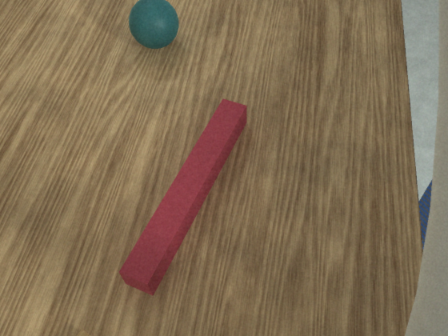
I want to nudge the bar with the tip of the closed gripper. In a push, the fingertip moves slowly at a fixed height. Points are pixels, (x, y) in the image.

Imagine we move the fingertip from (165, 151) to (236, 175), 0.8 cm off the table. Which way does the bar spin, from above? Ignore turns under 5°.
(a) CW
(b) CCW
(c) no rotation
a
